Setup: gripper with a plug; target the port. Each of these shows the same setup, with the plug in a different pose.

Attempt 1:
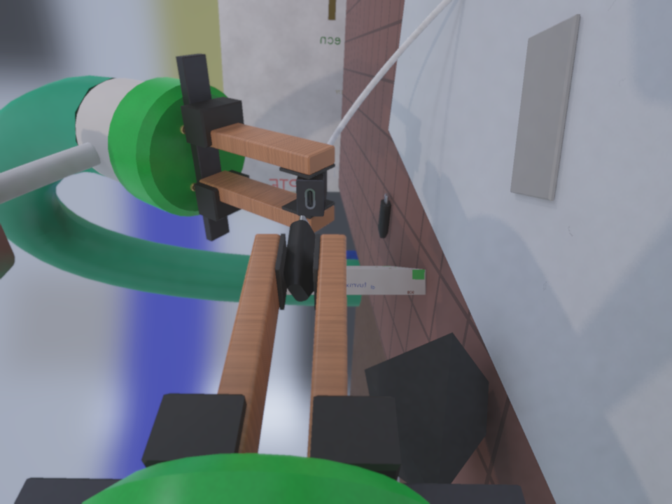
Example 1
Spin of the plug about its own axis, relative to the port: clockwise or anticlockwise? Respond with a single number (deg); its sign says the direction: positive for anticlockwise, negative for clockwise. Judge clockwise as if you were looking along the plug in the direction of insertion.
24
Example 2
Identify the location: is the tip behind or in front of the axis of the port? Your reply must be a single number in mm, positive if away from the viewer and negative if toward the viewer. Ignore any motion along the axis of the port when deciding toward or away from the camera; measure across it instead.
-1.5
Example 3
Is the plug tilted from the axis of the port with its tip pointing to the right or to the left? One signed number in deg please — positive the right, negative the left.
-4
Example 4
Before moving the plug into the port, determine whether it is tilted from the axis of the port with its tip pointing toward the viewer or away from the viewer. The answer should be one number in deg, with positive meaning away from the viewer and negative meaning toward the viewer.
-9
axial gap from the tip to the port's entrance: 26.6 mm

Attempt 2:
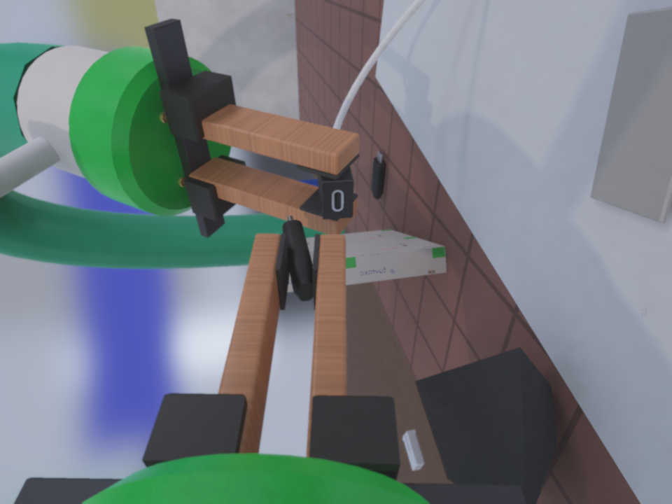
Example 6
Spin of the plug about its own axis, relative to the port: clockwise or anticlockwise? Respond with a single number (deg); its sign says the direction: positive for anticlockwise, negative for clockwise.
-1
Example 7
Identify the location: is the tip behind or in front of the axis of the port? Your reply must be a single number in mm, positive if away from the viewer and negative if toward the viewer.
7.9
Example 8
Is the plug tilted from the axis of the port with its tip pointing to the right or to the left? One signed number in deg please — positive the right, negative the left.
-7
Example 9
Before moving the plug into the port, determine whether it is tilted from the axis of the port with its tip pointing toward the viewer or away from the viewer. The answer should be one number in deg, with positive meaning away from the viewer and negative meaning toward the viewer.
0
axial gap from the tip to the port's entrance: 1.2 mm

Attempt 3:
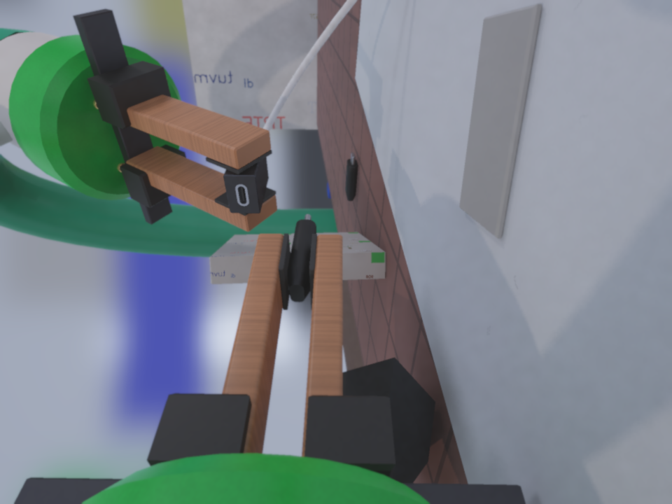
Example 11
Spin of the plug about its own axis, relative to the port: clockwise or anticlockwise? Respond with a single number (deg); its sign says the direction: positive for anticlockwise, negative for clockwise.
0
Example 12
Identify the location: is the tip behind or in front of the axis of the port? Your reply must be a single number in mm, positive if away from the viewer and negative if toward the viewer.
2.7
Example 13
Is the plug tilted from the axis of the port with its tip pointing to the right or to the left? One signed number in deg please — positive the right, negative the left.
2
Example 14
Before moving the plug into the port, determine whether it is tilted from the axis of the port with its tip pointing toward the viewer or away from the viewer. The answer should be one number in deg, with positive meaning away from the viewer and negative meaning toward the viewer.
-2
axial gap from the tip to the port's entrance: 4.7 mm
